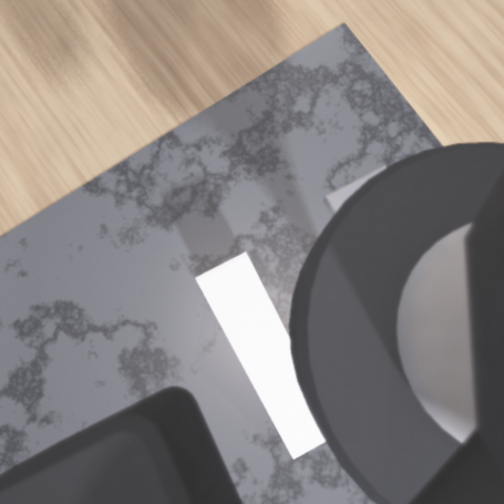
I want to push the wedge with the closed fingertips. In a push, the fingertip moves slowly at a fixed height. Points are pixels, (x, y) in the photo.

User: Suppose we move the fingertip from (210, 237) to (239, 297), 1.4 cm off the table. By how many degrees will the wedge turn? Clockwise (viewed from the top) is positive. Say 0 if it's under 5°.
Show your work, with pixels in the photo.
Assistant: In the photo, it goes mostly down.
The center of mass is at (257, 333).
The push's line passes through the center of mass.
Pushing down, through the center of mass, slides it with almost no turn.
Answer: 0
